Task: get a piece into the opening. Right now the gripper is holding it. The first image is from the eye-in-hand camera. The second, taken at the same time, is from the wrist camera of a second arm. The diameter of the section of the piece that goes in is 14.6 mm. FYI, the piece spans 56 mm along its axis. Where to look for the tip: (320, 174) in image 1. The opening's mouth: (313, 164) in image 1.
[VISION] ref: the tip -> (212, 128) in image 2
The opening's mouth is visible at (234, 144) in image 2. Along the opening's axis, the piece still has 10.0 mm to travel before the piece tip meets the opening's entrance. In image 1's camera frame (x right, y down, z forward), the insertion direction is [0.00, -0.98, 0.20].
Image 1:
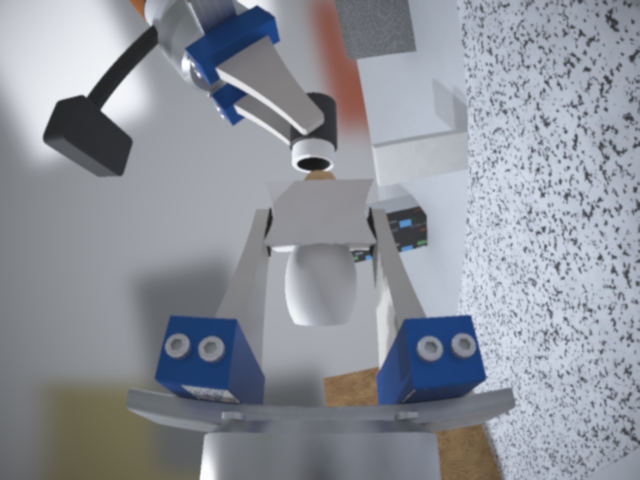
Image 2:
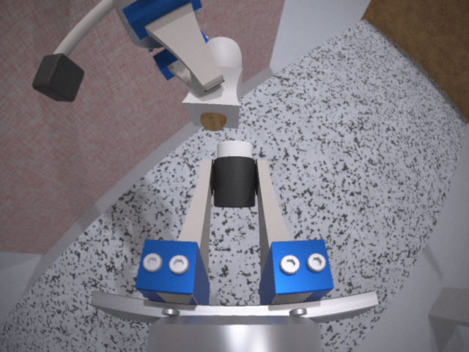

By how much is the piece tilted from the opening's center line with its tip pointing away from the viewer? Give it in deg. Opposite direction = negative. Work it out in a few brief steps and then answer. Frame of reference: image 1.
If it were straight, the piece would be seen about 67° from end-on
It's seen about 71° from end-on
Its rear end leans 71 - 67 = 4° away from the viewer, so its tip points toward the viewer
Answer: -4

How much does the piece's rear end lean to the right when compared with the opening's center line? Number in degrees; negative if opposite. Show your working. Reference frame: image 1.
Tip at (320, 174)
50 mm back along its center line: (321, 306)
If it were straight, that would be at (320, 307)
The difference has a component of 1.5 px to the right
At about 2.78 px/mm, that's 1.5 / 2.78 = 0.5 mm
Its rear end leans asin(0.5 / 50) = 1° that way, so its tip points to the left
Answer: 1

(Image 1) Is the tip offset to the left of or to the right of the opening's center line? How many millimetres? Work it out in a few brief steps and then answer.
Tip at (320, 174), opening at (313, 164)
Gap along the axis ≈ 10.0 mm
Pushed straight in, it lands at (320, 151)
Its miss has a component of 6.7 px to the right
Scale that way ≈ 2.41 px/mm
Offset = 6.7 / 2.41 = 2.8 mm
Answer: Right, 2.8 mm

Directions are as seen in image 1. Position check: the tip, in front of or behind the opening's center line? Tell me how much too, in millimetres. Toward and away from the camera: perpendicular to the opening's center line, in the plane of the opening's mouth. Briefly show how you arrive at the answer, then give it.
Image 1: tip at (320, 174), opening at (313, 164)
Image 2: tip at (212, 128), opening at (234, 144)
Let g be the gap along the axis, d the offset away from image 1's camera, and s the offset to the right in image 1
s ≈ 2.8 mm
In image 1 it looks 3.8 mm out along the axis: 0.9 g + 0.43 d = 3.8
In image 2 it looks -12.1 mm across the axis (right is positive): 1.0 d + 0.06 s = -12.1
Solving: g = 10.1 mm, d = -12.3 mm
Answer: In front, 12.3 mm
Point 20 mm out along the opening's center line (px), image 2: (234, 109)
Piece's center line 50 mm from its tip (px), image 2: (221, 53)
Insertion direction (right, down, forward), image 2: [0.00, 1.00, -0.09]
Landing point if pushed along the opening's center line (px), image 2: (212, 146)
